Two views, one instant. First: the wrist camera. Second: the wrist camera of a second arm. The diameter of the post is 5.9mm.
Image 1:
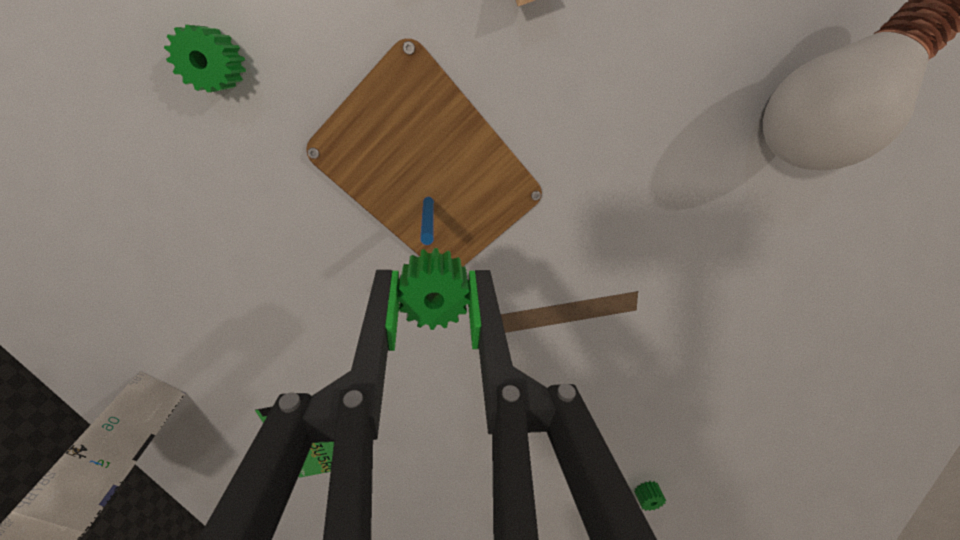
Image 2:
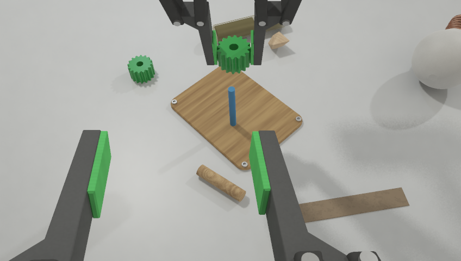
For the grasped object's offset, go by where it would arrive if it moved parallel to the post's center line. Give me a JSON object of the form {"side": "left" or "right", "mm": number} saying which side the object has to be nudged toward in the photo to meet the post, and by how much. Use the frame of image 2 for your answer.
{"side": "left", "mm": 3.3}
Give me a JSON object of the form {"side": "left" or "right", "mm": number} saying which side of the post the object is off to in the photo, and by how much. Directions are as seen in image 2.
{"side": "right", "mm": 3.3}
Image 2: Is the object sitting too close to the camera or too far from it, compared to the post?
Too close
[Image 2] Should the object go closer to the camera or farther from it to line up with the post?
Farther
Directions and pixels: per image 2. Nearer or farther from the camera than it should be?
nearer
